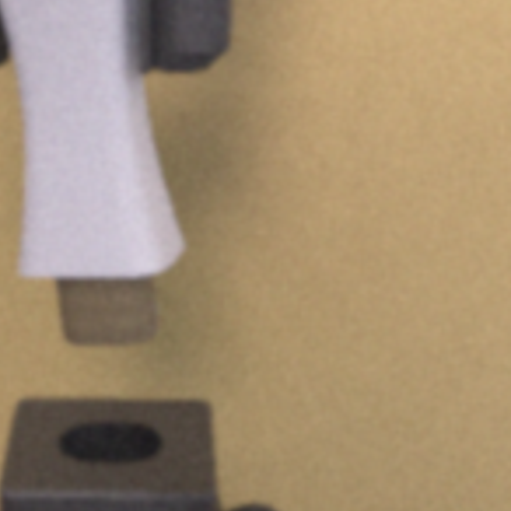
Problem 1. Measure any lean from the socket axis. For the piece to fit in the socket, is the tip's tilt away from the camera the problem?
No
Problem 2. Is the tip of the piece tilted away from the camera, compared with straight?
No
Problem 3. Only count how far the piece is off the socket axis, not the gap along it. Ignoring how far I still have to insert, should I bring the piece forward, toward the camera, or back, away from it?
I should bring it forward.
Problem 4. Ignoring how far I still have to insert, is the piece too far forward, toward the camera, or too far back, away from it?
It's too far back.
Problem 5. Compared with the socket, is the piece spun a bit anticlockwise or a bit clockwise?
clockwise
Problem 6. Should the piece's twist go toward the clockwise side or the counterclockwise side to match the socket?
counterclockwise
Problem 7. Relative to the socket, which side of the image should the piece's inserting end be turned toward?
Left
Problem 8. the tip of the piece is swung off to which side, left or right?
right
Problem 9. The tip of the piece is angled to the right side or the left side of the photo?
It is angled to the right side.
